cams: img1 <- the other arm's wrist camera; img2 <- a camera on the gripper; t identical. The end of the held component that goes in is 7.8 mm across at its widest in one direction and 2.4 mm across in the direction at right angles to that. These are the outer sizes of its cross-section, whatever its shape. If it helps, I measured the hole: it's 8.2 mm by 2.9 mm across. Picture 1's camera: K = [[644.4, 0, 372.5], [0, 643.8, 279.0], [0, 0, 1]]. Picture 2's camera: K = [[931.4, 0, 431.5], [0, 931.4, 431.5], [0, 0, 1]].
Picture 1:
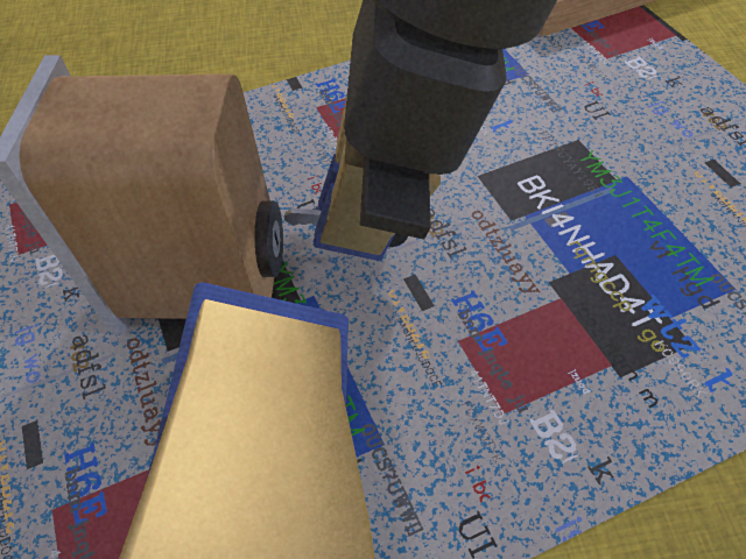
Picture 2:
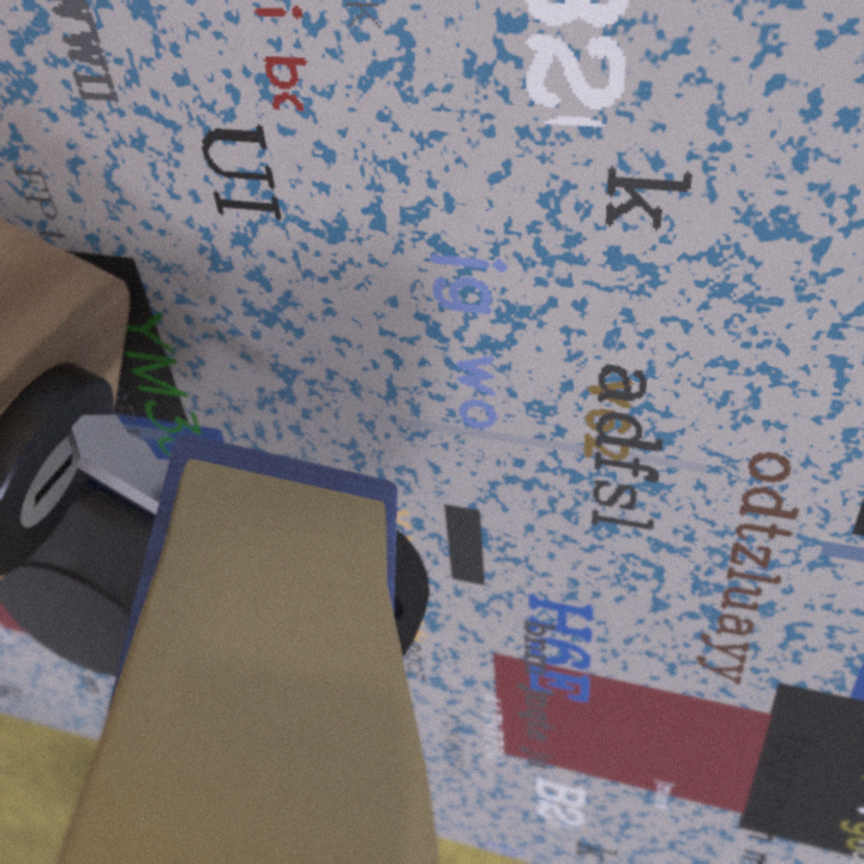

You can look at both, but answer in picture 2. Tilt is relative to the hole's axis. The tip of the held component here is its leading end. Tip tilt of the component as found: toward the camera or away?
As found, the tip is tilted 5° toward the camera.
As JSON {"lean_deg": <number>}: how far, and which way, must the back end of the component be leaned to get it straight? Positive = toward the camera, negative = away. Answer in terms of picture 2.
{"lean_deg": 5}
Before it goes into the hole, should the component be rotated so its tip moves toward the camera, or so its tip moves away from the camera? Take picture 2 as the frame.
It should be rotated so its tip moves away from the camera.
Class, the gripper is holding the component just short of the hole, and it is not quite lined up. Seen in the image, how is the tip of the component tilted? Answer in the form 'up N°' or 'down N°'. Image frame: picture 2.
up 4°
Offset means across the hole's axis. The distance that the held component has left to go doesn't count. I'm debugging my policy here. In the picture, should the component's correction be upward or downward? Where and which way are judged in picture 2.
Downward
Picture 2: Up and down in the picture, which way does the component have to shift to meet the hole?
Down
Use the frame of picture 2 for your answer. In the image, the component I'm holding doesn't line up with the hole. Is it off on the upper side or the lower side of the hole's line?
upper
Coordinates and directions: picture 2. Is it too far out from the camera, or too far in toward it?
Too far in toward the camera, 9.4 mm.
